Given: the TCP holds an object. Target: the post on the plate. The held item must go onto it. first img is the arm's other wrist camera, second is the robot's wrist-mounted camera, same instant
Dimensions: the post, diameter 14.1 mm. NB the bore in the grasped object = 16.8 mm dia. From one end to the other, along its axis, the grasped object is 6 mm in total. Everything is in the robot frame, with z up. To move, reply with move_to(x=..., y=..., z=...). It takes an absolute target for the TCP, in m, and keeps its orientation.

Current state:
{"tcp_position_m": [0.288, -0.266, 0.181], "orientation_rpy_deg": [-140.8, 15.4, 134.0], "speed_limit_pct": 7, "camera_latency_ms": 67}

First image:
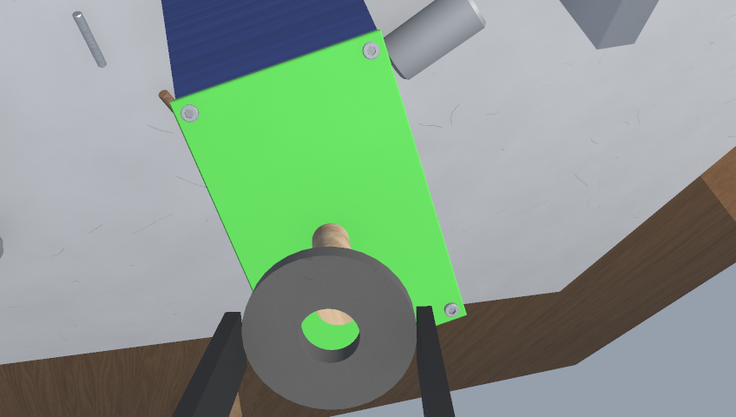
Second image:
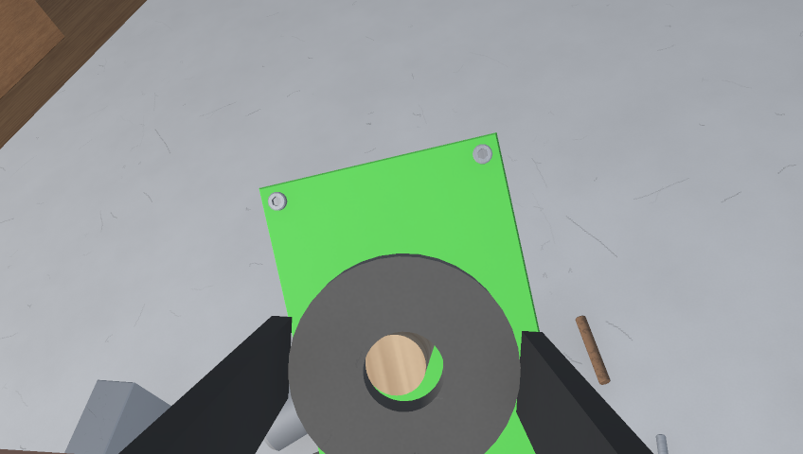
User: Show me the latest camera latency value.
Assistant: 67 ms
